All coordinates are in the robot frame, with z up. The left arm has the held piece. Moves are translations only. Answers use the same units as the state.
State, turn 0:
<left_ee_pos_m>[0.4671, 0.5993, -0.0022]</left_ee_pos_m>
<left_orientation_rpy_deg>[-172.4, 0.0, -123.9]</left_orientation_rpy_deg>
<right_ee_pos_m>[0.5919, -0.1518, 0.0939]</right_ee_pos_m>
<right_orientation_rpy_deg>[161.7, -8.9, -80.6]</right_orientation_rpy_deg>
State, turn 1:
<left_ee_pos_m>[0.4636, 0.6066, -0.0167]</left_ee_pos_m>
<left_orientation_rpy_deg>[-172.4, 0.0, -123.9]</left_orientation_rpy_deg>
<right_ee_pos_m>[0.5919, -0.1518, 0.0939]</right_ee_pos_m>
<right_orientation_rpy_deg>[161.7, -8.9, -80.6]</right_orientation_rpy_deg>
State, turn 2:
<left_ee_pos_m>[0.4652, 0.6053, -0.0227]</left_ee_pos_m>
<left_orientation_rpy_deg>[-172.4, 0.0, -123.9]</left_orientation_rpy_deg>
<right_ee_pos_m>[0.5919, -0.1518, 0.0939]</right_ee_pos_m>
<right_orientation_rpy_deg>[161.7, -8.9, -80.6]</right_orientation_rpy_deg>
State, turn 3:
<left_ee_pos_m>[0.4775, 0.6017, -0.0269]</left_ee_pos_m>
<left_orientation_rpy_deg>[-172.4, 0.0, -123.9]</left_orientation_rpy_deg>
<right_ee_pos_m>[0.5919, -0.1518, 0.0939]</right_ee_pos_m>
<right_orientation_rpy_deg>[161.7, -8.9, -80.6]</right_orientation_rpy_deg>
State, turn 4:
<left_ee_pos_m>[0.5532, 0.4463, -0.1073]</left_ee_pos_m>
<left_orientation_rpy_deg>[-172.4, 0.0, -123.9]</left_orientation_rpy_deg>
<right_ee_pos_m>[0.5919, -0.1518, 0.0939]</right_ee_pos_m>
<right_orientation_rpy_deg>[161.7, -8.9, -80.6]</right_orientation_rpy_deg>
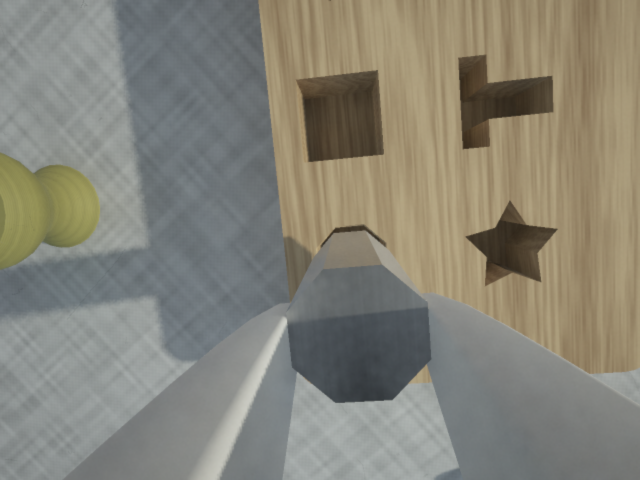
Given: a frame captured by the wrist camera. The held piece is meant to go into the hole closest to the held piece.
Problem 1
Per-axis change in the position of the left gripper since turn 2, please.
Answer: [0.0880, -0.1590, -0.0846]
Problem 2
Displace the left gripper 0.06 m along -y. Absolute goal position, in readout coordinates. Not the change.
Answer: [0.5532, 0.3863, -0.1073]
